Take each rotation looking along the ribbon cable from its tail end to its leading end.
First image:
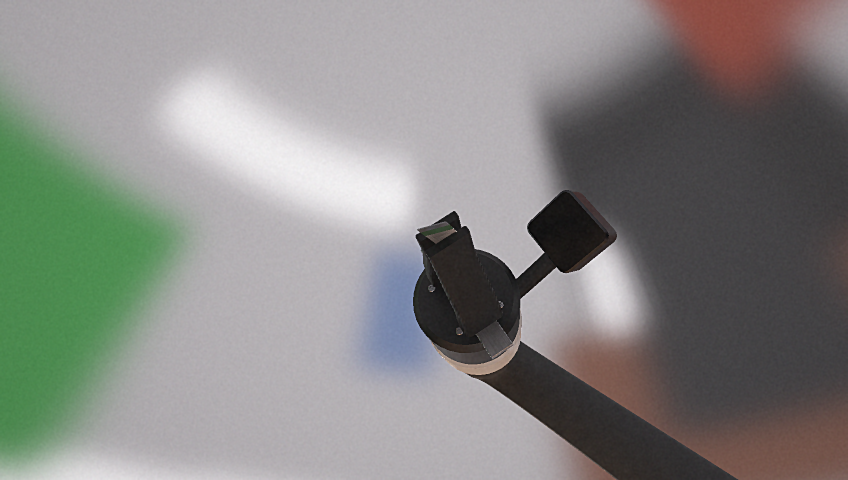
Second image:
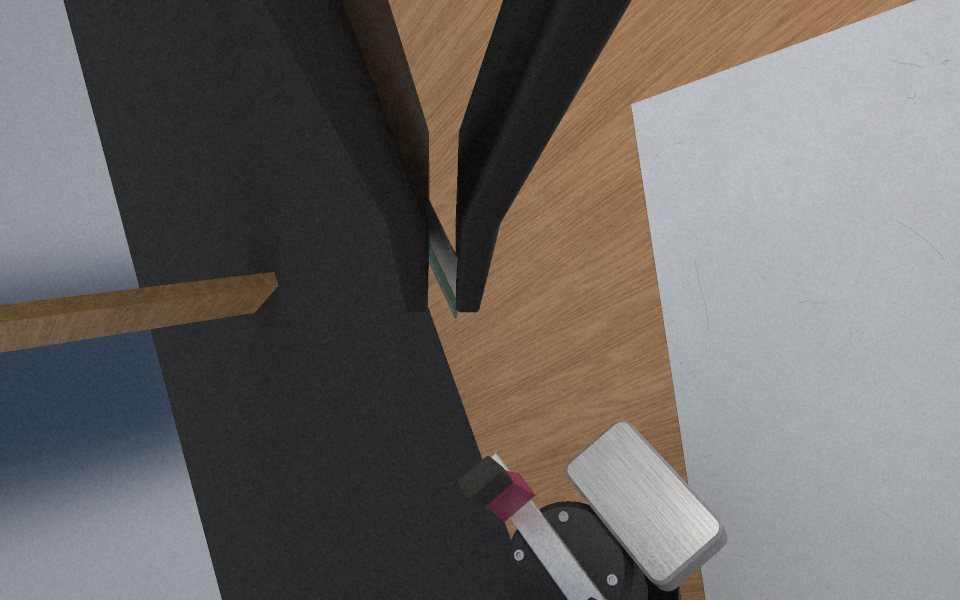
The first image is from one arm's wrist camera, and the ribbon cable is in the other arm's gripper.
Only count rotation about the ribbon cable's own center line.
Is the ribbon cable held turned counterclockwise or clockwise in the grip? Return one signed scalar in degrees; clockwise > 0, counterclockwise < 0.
-24
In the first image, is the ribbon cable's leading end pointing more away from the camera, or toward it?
toward
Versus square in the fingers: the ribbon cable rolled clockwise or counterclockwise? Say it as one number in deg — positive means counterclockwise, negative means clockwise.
+24
